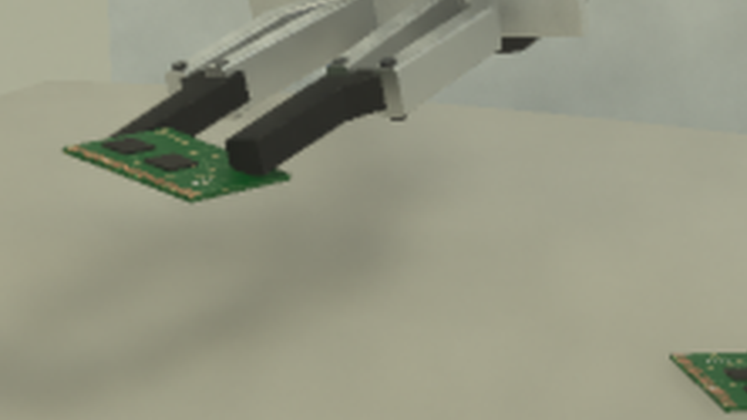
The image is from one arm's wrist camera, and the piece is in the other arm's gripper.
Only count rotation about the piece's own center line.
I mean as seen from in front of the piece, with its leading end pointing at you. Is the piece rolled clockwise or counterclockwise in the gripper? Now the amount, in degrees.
clockwise, 17°
